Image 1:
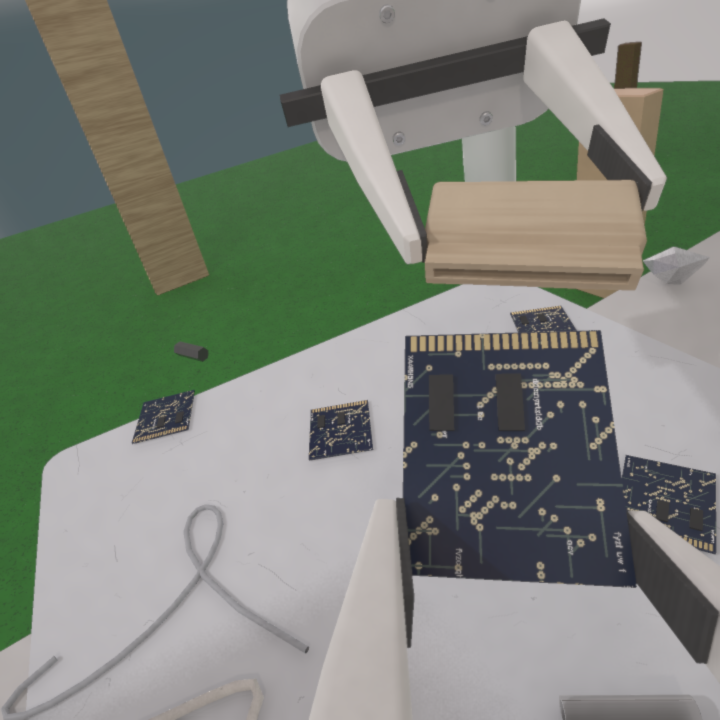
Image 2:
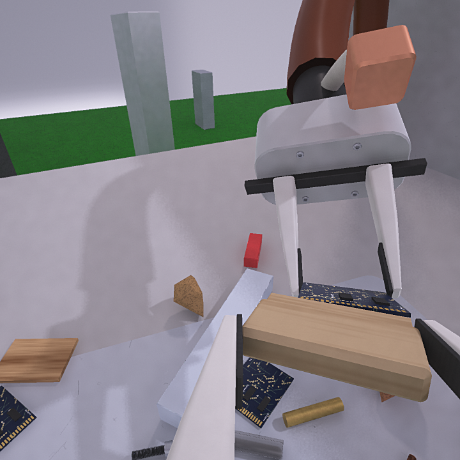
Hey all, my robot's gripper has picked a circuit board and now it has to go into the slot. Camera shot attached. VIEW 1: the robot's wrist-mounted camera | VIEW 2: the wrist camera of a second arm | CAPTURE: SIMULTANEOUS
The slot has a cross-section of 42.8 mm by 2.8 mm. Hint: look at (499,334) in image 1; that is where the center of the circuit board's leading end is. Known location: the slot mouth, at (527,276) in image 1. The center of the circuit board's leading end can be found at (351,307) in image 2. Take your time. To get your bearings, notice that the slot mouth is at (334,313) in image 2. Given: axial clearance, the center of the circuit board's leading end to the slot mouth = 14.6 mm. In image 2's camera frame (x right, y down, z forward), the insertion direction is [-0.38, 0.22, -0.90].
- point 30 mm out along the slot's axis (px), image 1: (525,384)
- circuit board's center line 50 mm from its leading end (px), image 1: (513,579)
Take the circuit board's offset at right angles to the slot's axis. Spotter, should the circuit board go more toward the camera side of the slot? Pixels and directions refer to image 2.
Yes
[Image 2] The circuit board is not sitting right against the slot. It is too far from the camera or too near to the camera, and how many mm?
Too far from the camera, by 3 mm.
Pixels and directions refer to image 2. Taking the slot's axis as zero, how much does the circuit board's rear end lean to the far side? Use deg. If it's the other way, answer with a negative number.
15
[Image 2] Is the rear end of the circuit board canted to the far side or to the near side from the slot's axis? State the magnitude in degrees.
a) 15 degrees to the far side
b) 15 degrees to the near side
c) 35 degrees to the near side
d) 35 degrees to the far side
a
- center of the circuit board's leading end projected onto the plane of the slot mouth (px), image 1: (502,286)
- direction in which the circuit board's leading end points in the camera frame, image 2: [-0.26, -0.03, -0.96]
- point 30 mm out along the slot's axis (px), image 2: (341,282)
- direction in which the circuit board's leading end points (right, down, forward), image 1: [0.05, -0.93, 0.36]
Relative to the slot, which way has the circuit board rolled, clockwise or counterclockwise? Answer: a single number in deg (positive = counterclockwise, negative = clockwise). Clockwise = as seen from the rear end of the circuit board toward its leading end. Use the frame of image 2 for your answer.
-1
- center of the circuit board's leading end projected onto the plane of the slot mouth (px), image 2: (349,325)
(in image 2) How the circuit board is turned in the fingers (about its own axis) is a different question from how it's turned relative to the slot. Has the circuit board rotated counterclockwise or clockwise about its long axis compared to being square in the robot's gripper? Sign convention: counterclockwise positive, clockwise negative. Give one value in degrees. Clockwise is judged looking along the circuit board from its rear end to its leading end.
10
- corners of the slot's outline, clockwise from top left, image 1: (433,268), (631,274), (628,284), (433,277)
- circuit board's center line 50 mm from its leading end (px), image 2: (342,288)
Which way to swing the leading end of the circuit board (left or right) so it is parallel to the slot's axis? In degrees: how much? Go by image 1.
right, 6 degrees
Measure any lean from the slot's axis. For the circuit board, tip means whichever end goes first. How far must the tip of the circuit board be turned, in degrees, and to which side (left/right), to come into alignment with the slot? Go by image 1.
6 degrees, right
